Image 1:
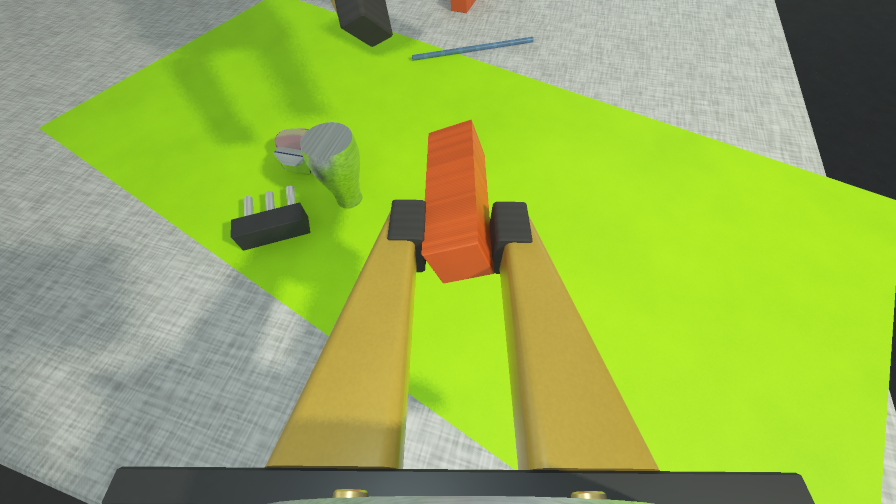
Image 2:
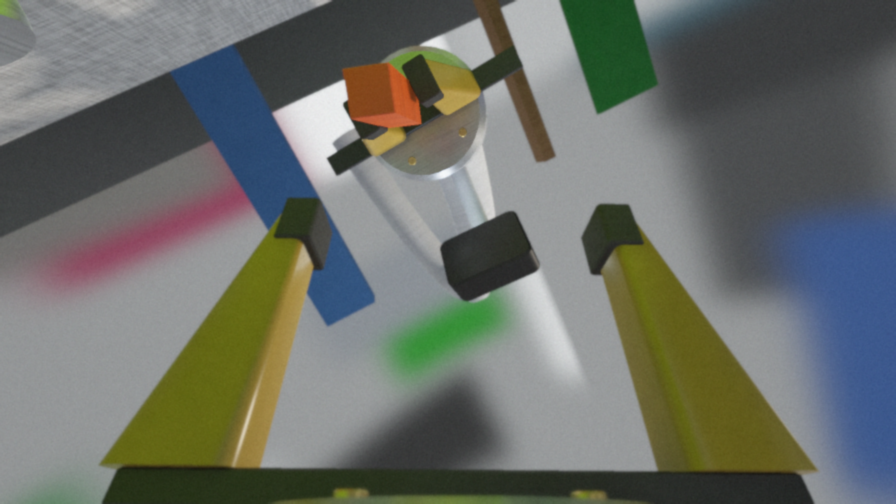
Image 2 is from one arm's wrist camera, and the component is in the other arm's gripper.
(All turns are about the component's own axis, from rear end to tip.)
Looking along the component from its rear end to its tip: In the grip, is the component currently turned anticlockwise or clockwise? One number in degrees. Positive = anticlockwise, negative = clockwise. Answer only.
+22

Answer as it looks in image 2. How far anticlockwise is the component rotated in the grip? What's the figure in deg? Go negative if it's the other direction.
-22

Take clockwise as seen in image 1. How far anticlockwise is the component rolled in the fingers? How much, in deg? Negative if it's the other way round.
+22
